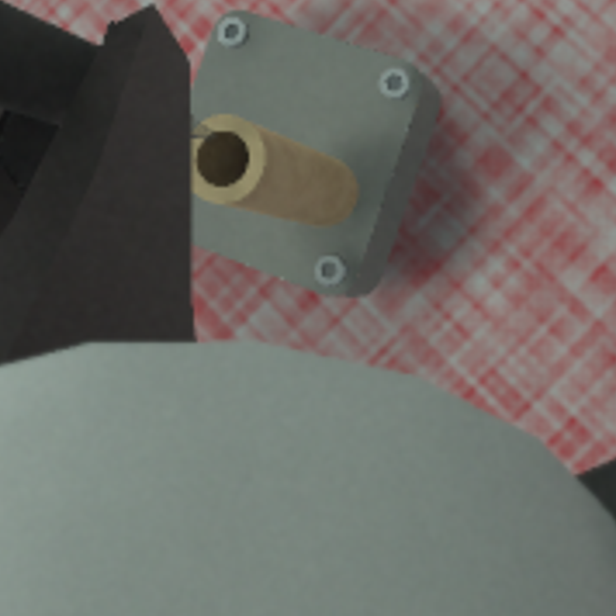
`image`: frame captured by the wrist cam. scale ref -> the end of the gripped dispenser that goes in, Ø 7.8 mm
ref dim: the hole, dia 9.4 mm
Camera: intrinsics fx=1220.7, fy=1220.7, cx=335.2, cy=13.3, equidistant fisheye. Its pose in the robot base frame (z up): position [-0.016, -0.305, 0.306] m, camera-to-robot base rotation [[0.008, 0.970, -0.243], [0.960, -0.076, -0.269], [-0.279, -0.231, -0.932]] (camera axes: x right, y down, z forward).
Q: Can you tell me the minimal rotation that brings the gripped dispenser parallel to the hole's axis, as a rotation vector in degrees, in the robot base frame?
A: [0, 0, 0]
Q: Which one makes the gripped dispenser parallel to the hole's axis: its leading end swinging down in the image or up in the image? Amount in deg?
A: 0°
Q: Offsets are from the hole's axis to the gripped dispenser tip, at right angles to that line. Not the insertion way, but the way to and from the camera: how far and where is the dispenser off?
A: 3 mm too far from the camera
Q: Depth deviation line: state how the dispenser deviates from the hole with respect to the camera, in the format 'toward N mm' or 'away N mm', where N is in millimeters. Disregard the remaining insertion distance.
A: away 3 mm
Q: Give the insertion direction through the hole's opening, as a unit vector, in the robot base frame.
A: [0.00, 0.00, -1.00]
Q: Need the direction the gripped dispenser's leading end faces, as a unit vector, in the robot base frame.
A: [0.00, 0.00, -1.00]
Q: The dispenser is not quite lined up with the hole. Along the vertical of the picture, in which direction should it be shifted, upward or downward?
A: Downward
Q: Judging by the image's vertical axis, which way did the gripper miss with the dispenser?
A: Up
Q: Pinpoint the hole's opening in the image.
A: (222,158)
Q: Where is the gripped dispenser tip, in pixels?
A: (211,135)
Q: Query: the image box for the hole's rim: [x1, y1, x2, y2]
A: [196, 130, 249, 187]
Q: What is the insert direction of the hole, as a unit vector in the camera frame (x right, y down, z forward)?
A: [0.28, 0.23, 0.93]
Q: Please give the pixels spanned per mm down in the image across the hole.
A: 6.0
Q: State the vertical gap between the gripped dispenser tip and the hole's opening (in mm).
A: 1
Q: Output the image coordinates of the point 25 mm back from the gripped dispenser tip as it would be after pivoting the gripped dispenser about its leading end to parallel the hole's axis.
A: (147,111)
